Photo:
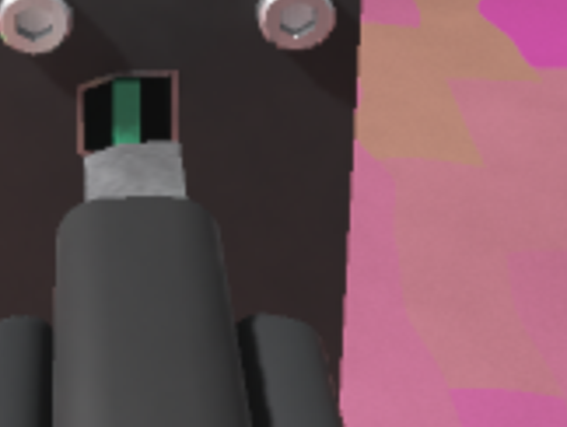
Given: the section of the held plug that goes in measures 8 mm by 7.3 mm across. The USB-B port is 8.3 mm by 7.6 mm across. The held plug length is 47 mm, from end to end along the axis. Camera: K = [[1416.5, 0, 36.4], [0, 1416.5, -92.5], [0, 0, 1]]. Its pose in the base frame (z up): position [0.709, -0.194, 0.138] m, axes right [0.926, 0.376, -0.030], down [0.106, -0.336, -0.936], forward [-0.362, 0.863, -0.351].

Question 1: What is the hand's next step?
It's lined up and straight, so guide it straight in.
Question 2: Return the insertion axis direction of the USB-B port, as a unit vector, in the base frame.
[-0.35, 0.94, 0.00]
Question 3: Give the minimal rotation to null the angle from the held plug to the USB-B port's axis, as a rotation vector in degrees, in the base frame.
[0, 0, 0]
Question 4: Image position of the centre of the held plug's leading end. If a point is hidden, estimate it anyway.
[131, 185]
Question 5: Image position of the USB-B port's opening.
[127, 119]
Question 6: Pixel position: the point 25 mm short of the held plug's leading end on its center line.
[146, 402]
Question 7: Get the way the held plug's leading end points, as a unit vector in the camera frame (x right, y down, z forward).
[0.03, -0.35, 0.94]
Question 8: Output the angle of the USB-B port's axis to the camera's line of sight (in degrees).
29.2 deg
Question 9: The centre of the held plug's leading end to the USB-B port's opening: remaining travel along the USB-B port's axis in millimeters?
10.6 mm
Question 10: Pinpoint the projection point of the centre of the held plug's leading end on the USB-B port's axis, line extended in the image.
[131, 185]
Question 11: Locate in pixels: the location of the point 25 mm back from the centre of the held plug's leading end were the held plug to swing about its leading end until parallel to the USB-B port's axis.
[146, 402]
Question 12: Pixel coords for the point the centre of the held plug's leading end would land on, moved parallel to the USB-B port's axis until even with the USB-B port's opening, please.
[127, 119]
